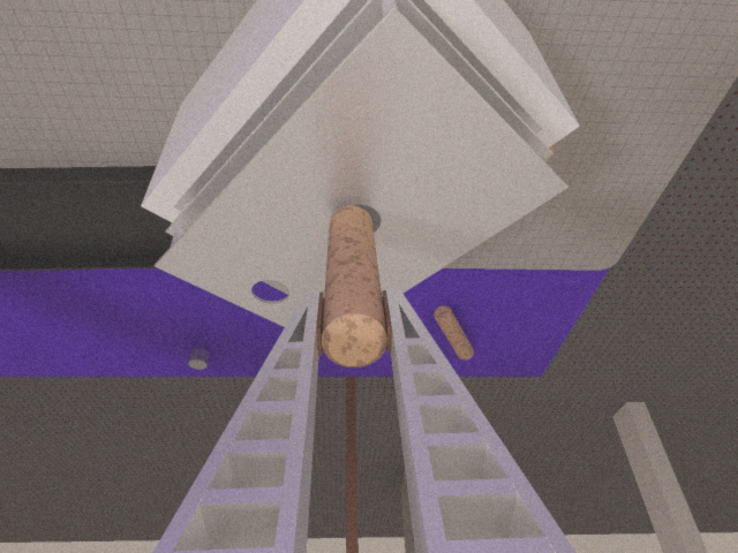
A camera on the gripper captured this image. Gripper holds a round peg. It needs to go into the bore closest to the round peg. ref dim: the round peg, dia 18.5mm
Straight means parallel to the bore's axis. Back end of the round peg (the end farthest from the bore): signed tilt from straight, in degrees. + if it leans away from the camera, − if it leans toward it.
-21°
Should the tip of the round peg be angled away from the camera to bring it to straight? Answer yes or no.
no
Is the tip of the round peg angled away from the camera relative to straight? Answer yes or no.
yes
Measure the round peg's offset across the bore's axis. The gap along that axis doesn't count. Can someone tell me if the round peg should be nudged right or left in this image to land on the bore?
It should be nudged right.
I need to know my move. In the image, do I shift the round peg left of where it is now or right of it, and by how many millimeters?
Right of it, 3.6 mm
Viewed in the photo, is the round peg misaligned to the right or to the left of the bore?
Left
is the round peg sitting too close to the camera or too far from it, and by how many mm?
too close to the camera, 2.0 mm
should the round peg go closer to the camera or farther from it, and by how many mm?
farther from the camera, 2.0 mm
